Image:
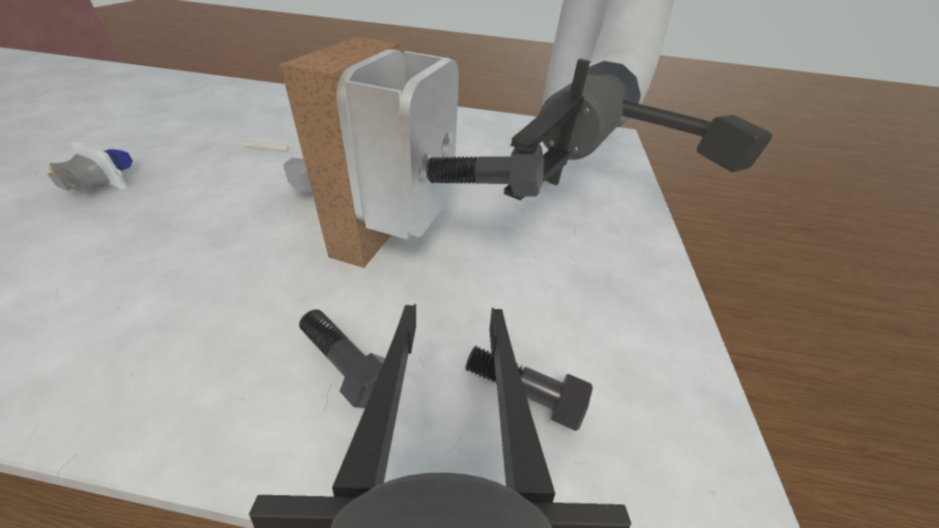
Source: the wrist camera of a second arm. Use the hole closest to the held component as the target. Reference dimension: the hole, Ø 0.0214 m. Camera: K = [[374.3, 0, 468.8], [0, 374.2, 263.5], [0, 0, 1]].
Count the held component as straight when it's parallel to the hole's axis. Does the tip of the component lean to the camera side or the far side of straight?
It leans to the far side, by 5.7°.

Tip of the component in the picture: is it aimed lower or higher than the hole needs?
lower
